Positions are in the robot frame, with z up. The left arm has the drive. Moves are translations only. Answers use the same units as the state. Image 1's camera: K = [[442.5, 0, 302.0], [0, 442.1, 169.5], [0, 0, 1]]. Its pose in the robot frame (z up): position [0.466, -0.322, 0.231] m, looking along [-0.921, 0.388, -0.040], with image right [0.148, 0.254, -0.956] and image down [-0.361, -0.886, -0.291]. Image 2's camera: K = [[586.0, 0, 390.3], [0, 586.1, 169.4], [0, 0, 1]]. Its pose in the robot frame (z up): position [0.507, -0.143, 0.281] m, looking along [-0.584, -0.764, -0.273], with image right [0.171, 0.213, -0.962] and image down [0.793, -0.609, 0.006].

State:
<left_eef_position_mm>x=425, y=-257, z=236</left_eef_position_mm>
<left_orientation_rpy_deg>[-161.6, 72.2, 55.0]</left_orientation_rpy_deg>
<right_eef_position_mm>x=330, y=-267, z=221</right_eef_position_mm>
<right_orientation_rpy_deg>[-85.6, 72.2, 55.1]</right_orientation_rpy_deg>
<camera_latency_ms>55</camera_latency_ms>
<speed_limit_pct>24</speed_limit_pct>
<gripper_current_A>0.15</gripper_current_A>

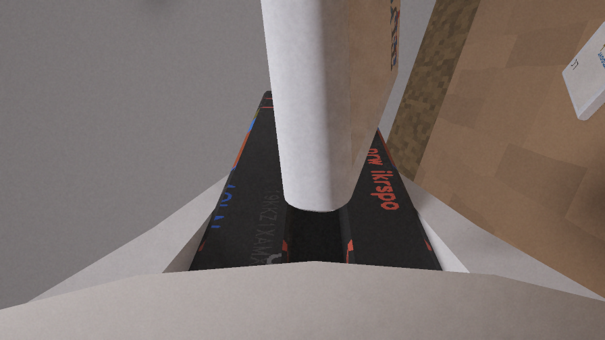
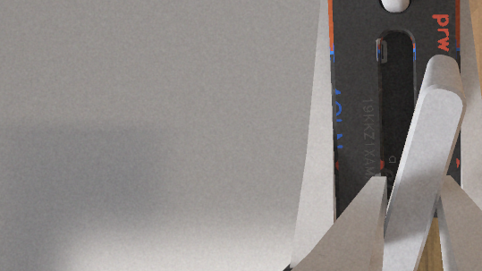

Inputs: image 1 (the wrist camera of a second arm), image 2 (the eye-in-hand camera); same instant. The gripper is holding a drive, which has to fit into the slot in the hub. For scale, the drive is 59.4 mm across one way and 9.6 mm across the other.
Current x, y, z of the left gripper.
x=425, y=-257, z=236
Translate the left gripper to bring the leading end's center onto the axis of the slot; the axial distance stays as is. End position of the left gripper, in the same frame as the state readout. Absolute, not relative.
x=418, y=-253, z=243
